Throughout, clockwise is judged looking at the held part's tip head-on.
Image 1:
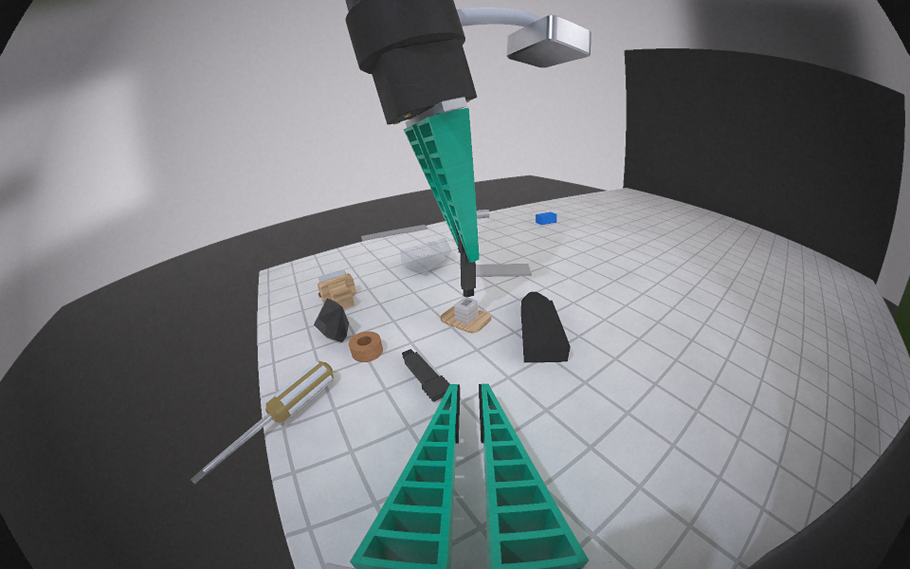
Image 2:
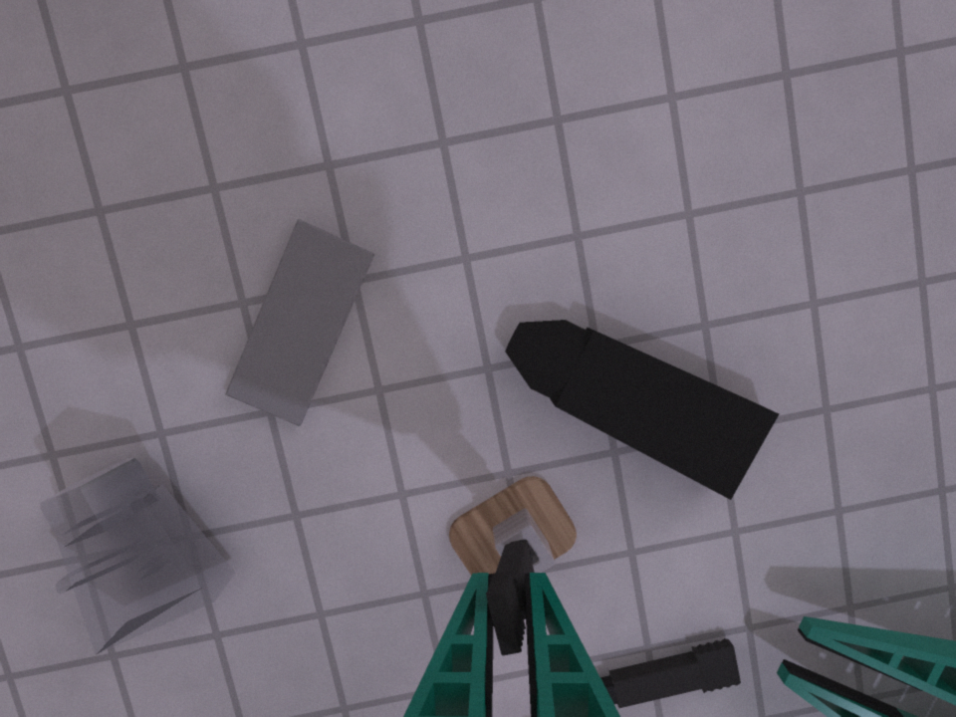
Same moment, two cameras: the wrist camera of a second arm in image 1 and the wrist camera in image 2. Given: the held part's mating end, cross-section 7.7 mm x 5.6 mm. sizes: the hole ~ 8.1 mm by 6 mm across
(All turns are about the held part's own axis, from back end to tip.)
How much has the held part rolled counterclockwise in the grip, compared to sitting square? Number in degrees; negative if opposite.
-13
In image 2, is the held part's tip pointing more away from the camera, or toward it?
away
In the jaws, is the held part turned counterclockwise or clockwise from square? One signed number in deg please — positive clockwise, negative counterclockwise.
+13
